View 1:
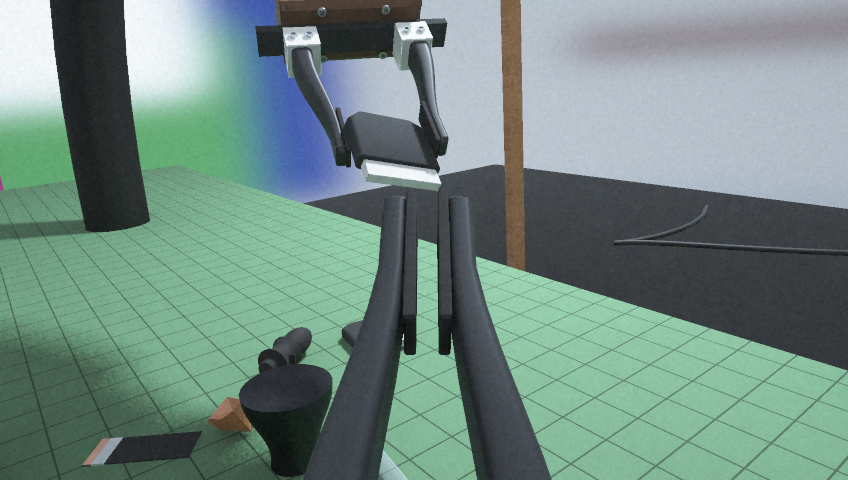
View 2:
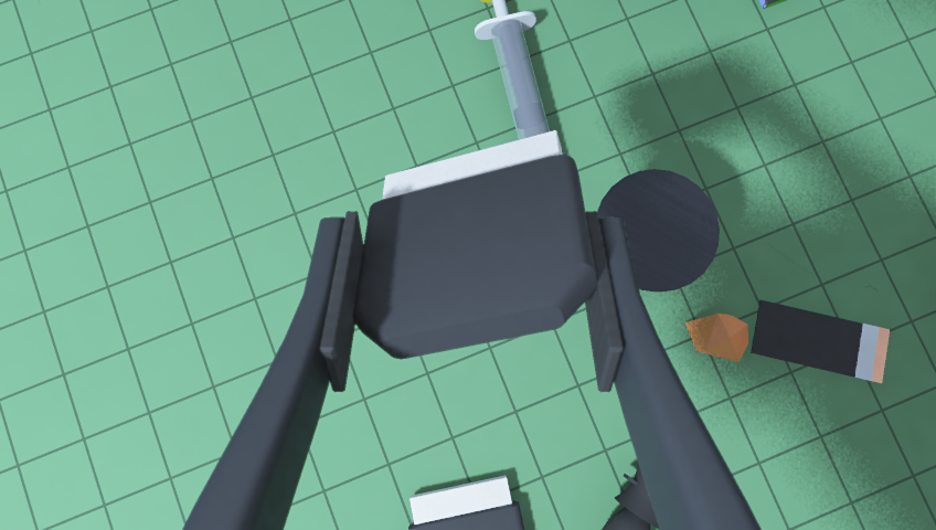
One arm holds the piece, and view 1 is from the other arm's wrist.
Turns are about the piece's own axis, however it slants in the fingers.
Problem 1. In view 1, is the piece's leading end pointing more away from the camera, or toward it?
toward
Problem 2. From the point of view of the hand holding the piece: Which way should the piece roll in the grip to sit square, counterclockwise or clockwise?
clockwise
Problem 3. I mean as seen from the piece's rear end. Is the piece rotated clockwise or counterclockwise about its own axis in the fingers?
counterclockwise
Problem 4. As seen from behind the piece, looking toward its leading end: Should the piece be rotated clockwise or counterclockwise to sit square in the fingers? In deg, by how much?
18 degrees clockwise
